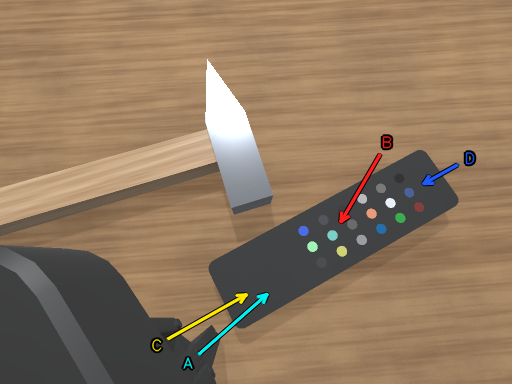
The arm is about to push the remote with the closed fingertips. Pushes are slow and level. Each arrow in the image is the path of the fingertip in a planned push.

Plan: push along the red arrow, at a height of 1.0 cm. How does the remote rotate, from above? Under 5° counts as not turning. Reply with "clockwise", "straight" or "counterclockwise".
clockwise
